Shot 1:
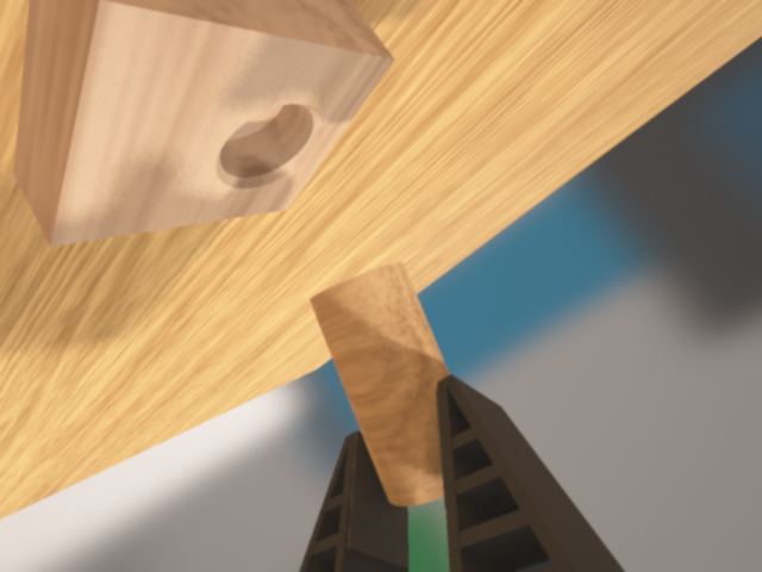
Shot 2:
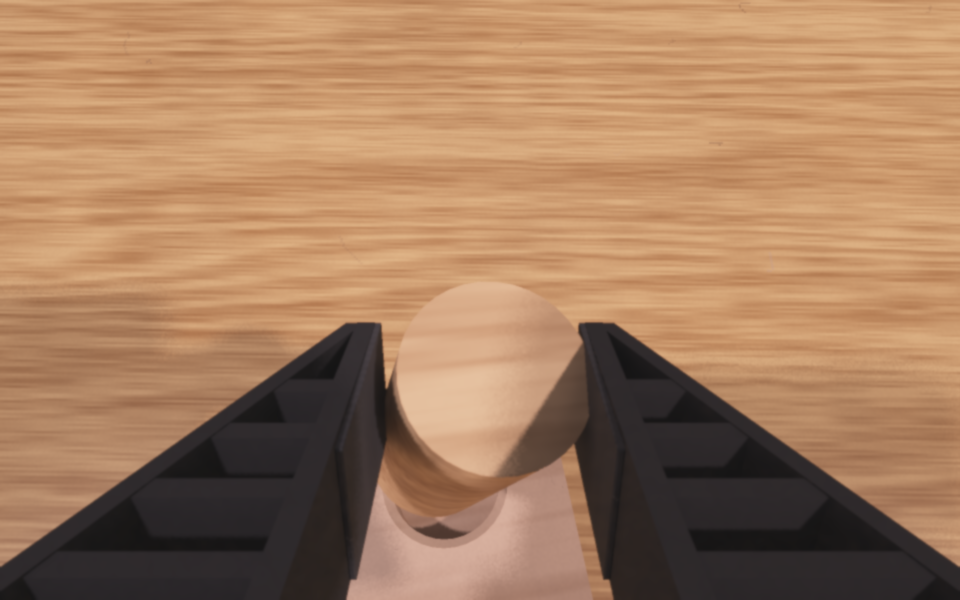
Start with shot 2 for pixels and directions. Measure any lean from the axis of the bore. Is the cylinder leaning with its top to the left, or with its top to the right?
Top to the right

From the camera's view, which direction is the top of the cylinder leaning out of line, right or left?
Right

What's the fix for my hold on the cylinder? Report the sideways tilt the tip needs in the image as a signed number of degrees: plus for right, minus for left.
12°
